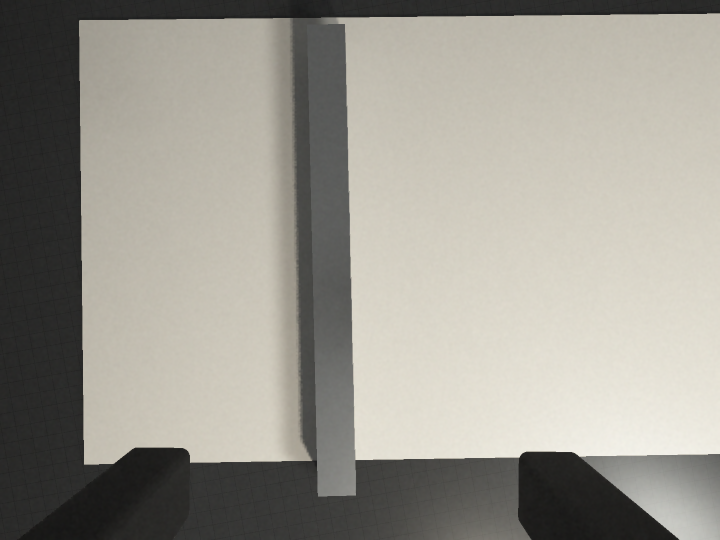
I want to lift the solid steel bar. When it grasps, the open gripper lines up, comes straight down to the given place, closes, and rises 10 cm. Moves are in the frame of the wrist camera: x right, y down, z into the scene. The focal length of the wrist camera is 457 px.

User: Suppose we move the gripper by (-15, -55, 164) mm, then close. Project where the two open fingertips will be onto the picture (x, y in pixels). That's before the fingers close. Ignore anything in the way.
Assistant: (270, 254) and (393, 256)

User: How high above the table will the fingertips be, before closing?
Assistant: 12 mm

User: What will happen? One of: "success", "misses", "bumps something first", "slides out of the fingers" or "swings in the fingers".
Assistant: success
